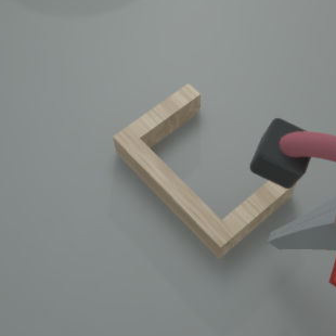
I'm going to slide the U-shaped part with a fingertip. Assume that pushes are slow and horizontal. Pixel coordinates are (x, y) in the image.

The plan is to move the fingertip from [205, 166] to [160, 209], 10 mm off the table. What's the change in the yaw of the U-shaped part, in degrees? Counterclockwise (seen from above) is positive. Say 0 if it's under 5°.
0
